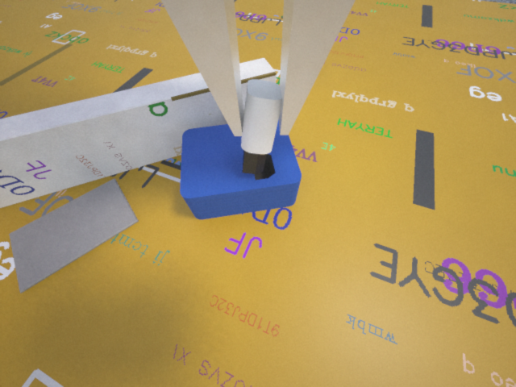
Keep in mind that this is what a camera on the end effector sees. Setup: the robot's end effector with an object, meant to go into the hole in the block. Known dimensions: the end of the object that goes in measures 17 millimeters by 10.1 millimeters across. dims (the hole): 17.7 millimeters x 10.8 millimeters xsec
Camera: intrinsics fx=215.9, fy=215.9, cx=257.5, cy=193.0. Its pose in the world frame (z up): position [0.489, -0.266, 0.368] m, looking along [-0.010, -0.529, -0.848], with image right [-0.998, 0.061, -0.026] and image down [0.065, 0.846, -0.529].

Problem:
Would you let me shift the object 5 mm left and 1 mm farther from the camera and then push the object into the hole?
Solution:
Not yet. That move goes the wrong way. Swing the object's tail end 10 degrees left and 14 degrees closer to the camera, pivoting on its bottom. Twist it 9 degrees counterclockwise, as seen from its tail end. Move the object 5 mm right and 1 mm farther from the camera. Then guide it straight in.
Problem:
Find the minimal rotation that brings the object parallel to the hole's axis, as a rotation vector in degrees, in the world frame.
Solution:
[-13, 11, 0]
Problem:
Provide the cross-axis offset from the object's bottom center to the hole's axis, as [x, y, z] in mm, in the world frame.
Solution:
[-5.3, -0.6, 0.0]
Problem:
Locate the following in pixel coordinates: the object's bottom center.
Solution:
(252, 163)
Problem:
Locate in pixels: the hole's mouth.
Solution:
(263, 165)
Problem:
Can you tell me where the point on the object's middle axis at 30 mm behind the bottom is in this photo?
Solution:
(262, 105)
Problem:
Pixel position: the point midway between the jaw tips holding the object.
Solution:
(261, 125)
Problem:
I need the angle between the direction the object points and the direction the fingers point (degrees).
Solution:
17 degrees
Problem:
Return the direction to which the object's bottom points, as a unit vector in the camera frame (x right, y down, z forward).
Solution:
[-0.15, 0.71, 0.69]
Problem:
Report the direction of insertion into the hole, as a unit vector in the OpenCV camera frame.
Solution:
[0.03, 0.53, 0.85]
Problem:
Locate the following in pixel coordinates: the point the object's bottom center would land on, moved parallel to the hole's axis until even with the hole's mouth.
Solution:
(252, 166)
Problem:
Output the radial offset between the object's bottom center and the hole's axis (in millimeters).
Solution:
5 mm
